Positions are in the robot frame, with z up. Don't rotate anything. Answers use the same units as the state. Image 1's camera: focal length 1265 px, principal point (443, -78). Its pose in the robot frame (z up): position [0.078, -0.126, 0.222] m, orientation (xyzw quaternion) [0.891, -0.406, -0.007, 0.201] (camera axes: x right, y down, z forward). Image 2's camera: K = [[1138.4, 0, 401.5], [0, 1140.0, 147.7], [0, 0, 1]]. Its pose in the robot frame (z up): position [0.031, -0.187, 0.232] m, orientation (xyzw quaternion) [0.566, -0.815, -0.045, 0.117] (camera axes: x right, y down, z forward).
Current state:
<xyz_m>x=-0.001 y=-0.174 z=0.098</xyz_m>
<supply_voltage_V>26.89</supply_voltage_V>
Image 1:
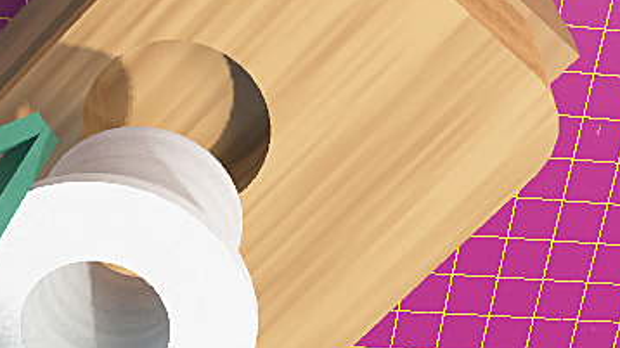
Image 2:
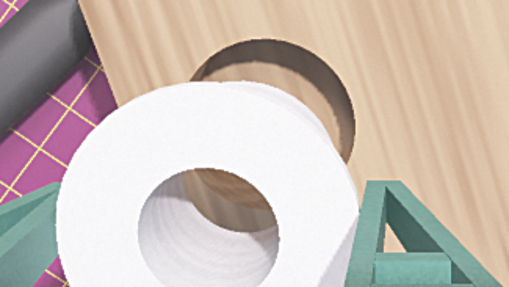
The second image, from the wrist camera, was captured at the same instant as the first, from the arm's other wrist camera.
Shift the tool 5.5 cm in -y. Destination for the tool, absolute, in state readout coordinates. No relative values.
x=-0.001 y=-0.229 z=0.098
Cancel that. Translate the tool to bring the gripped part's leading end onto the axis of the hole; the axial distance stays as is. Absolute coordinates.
x=-0.001 y=-0.173 z=0.098
